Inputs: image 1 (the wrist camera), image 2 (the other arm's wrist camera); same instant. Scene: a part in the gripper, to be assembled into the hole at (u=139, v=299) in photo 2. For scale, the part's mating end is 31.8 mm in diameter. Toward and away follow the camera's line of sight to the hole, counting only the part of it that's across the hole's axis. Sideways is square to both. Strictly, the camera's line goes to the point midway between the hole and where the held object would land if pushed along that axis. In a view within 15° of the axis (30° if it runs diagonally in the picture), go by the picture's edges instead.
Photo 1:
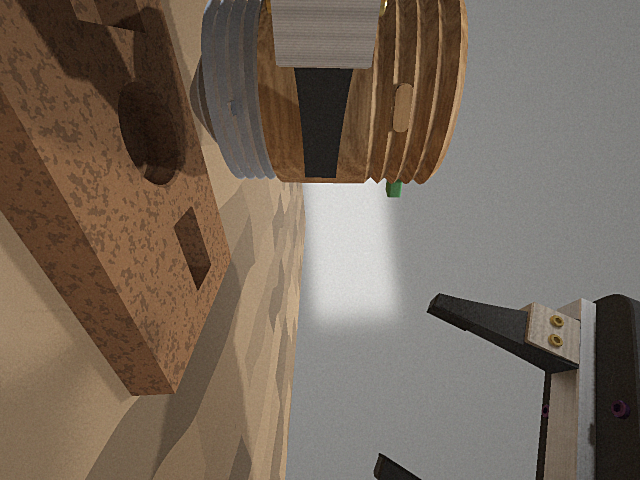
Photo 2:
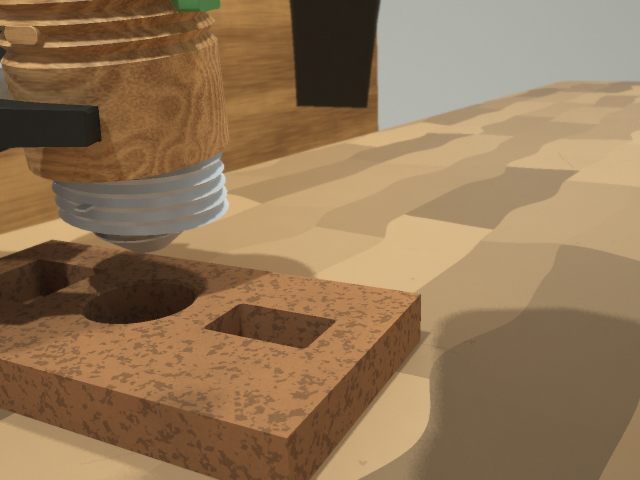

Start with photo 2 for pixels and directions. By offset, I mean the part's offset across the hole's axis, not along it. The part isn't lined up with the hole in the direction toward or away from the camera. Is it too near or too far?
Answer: Too far
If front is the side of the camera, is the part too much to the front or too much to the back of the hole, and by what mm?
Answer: Too much to the back, 17 mm.
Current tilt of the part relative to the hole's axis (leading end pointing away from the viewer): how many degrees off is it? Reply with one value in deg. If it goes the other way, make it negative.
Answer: 7
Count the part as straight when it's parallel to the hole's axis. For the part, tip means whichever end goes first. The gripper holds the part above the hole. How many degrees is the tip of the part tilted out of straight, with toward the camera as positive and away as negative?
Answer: -7°
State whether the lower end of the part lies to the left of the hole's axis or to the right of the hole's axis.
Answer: Right
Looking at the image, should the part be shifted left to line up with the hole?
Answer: Yes
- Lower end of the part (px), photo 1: (199, 101)
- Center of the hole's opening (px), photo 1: (155, 135)
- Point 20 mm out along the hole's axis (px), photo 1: (214, 131)
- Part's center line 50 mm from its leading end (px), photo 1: (335, 98)
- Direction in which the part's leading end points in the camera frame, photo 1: [-0.99, -0.03, 0.12]
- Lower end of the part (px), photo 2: (149, 243)
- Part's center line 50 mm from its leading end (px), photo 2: (120, 85)
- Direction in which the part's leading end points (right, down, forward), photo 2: [0.06, 0.90, 0.43]
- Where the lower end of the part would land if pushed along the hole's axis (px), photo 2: (154, 278)
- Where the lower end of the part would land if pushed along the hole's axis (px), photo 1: (167, 103)
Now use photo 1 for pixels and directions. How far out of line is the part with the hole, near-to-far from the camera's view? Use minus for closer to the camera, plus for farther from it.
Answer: +15 mm
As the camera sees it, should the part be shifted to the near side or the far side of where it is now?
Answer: the near side
